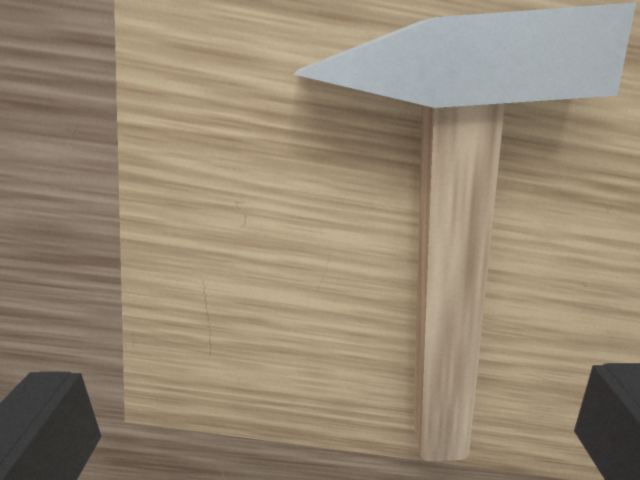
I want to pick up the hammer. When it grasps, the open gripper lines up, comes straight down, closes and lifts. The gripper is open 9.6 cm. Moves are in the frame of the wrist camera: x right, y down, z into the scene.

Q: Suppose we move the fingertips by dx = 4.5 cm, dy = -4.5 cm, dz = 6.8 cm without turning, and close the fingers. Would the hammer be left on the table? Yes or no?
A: No

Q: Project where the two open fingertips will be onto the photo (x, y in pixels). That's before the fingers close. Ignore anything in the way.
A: (320, 205) and (595, 199)
